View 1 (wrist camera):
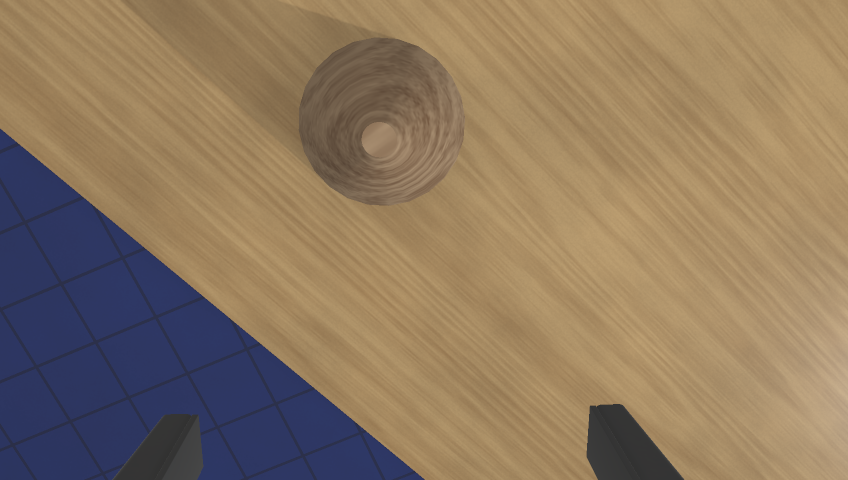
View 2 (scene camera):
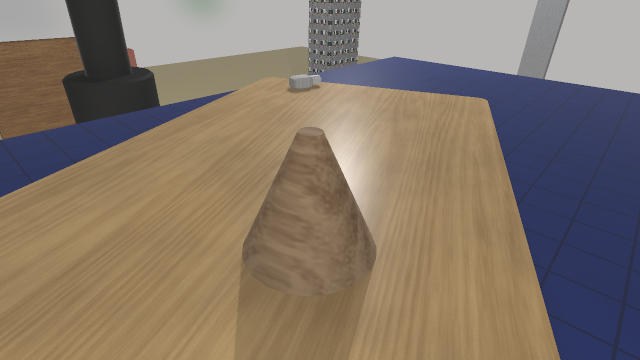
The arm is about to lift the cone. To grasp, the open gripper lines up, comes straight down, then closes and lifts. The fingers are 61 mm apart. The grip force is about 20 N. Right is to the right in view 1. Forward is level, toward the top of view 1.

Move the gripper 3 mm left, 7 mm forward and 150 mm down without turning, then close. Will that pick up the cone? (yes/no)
no

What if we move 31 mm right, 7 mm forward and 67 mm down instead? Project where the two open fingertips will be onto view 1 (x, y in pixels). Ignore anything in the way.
(397, 270) and (634, 267)

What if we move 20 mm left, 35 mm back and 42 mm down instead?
(176, 479) and (441, 472)

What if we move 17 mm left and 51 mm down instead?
(189, 322) and (455, 317)
